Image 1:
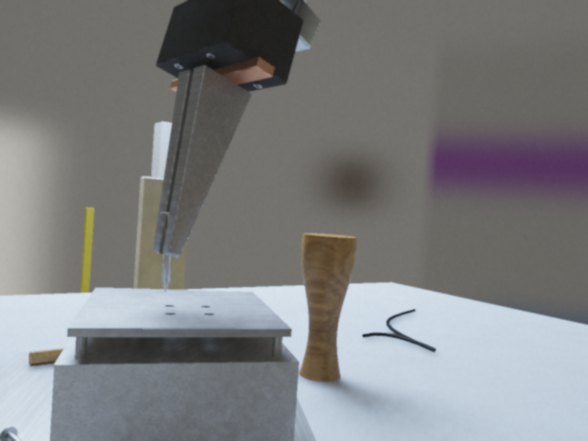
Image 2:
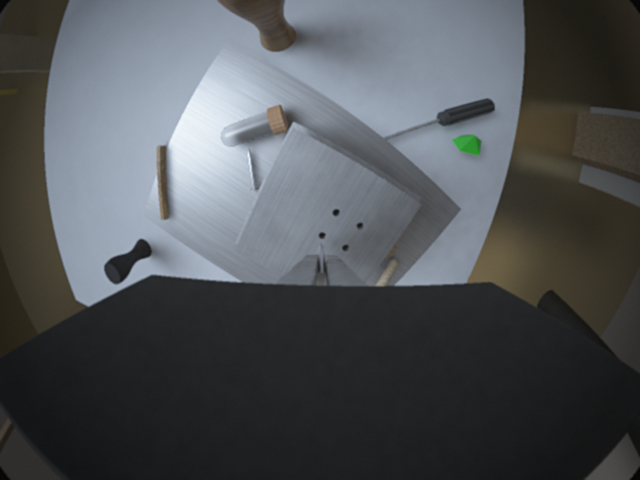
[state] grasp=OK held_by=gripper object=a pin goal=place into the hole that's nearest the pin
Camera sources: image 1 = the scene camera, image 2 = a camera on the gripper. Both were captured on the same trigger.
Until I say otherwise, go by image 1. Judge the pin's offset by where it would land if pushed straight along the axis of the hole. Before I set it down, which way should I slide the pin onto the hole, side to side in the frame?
Right
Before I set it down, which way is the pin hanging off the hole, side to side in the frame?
Left
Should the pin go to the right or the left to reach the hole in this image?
The right
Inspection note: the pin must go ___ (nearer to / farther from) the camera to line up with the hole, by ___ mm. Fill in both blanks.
Farther from, 1 mm
